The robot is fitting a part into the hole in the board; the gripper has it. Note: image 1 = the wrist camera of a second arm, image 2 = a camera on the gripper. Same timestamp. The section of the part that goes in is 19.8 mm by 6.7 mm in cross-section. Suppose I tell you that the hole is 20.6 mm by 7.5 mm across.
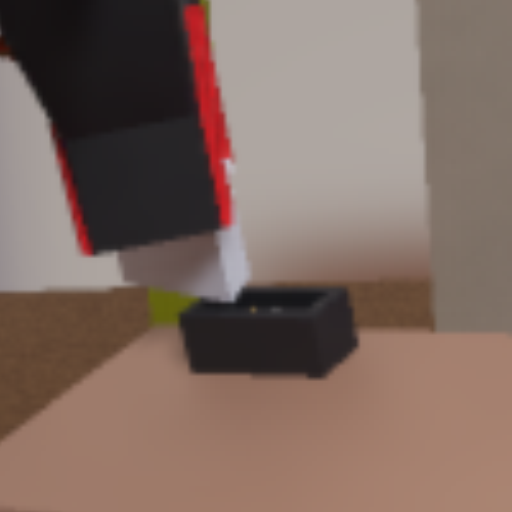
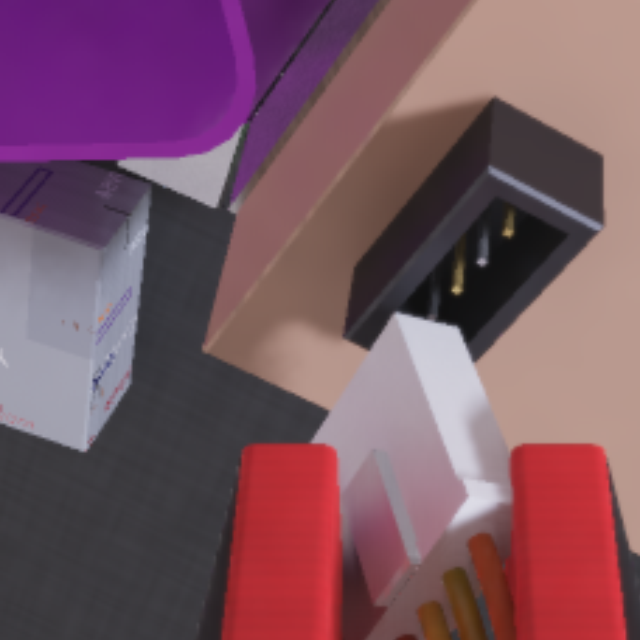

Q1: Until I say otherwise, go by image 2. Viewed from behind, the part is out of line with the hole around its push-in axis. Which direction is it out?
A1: Counterclockwise
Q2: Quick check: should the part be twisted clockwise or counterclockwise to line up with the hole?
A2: clockwise
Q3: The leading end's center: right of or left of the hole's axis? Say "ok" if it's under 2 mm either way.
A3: Left
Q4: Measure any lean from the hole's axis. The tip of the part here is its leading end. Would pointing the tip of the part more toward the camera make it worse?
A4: No
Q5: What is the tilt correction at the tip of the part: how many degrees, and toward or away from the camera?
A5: 3° toward the camera
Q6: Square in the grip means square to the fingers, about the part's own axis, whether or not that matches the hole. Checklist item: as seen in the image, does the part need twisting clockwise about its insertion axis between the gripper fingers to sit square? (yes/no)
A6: No
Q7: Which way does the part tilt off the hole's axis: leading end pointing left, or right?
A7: Left
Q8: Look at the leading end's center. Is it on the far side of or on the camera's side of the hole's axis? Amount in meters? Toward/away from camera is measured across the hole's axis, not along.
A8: 0.0123 m to the far side
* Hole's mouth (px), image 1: [261, 300]
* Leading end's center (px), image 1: [186, 281]
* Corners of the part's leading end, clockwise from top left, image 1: [144, 259], [250, 277], [231, 304], [124, 284]
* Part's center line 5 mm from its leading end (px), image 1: [181, 256]
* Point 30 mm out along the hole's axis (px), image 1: [223, 116]
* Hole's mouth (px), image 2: [468, 287]
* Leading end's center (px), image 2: [374, 396]
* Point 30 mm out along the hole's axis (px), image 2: [445, 563]
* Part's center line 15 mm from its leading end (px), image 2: [416, 518]
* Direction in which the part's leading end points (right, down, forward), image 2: [-0.26, -0.61, 0.75]
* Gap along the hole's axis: 0.0027 m
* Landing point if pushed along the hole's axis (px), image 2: [377, 374]
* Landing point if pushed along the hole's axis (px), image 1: [190, 296]
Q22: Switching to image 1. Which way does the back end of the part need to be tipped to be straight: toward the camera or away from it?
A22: The back end needs to be tipped away from the camera.
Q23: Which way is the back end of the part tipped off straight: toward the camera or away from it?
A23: The back end is tipped toward the camera.
